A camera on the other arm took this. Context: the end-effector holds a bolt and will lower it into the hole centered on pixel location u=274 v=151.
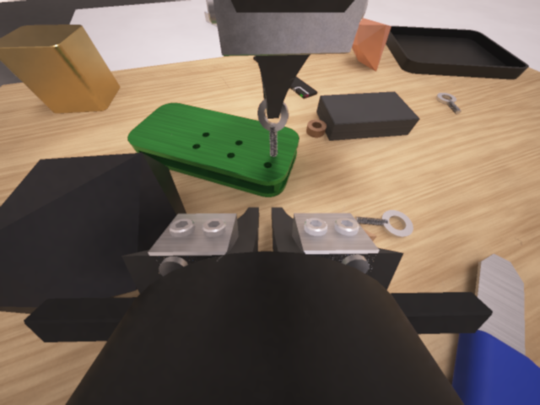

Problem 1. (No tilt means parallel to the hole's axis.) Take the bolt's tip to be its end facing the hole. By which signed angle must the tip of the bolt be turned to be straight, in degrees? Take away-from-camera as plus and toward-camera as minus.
+16°
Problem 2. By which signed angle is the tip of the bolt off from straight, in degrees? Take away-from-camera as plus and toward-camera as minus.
-16°
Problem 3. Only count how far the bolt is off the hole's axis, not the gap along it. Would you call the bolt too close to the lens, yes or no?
Yes
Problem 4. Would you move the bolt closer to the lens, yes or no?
No
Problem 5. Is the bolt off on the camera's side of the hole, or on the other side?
the camera's side
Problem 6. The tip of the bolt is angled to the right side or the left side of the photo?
It is angled to the right side.
